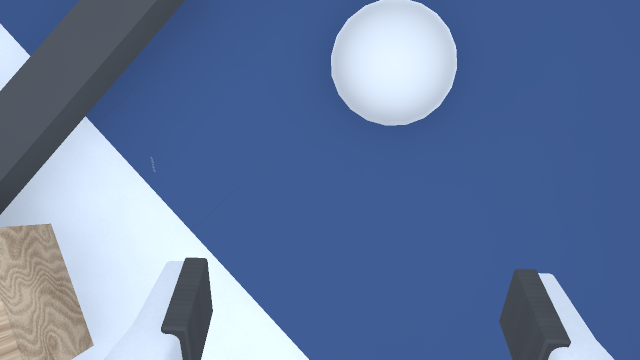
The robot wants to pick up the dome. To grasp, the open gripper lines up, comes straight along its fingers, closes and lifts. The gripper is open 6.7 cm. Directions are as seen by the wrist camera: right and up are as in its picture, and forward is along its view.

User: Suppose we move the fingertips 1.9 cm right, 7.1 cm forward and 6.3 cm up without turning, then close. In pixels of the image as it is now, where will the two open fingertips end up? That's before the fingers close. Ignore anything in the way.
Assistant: (302, 70) and (488, 76)

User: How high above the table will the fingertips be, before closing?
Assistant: 1.5 cm

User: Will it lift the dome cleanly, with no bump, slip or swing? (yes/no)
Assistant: no

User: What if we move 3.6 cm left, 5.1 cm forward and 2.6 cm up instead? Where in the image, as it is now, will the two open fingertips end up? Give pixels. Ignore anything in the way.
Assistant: (130, 174) and (338, 182)
